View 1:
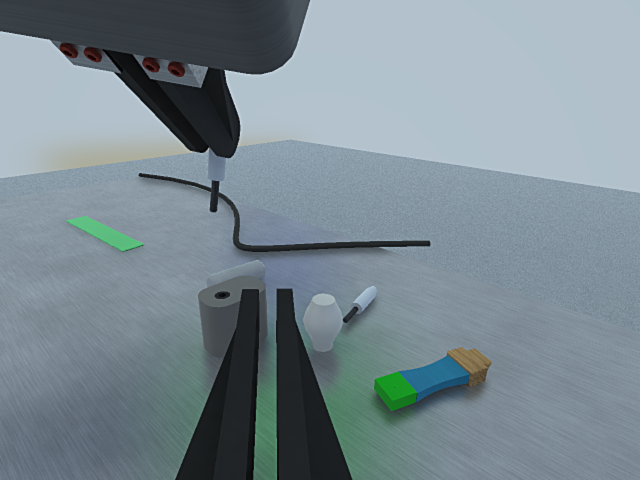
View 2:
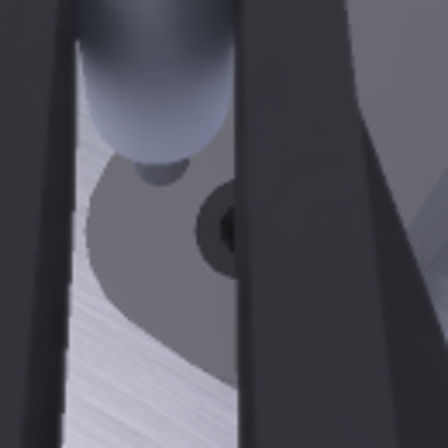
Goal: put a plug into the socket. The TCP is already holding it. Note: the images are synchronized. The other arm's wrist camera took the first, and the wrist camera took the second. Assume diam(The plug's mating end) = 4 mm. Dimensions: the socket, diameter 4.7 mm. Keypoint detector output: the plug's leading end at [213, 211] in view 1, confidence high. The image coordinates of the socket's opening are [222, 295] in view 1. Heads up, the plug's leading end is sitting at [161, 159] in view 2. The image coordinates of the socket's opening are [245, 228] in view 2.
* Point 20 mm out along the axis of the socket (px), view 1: [219, 264]
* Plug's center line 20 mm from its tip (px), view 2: [158, 85]
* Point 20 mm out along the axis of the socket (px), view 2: [217, 196]
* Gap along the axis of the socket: 5.24 cm
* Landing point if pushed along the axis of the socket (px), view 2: [246, 251]
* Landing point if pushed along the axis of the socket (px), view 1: [221, 296]
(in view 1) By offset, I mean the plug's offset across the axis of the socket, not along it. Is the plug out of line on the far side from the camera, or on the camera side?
On the camera side, 1.9 mm.
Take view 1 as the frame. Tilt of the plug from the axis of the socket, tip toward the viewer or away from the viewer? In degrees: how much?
0°
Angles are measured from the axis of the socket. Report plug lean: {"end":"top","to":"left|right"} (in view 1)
{"end":"top","to":"right"}
